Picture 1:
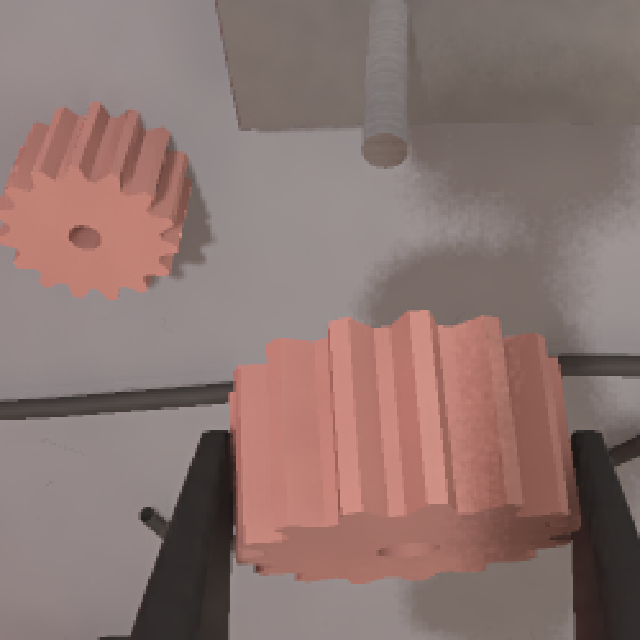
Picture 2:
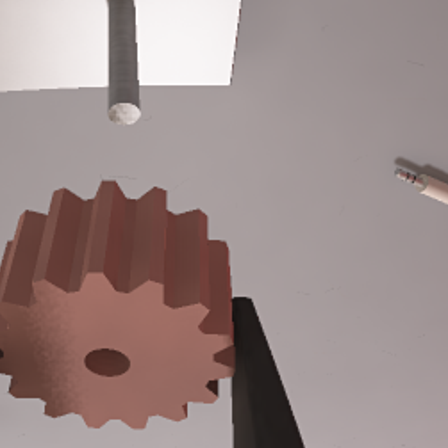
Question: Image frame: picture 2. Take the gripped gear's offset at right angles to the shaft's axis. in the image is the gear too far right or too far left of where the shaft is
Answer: too far left

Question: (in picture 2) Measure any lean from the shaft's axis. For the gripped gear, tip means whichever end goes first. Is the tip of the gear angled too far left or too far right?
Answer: Too far right

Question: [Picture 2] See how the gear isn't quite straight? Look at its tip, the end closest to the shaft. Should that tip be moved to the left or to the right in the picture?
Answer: Left

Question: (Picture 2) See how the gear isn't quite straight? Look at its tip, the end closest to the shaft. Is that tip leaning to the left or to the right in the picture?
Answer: Right

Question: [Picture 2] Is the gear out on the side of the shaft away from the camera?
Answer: No

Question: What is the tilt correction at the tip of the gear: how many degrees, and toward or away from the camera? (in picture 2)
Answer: 14.4° toward the camera

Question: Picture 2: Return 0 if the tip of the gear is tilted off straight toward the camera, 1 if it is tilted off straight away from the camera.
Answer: 1

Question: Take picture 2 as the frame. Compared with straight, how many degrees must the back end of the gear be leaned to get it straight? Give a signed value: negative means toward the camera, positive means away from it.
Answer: +14.4°
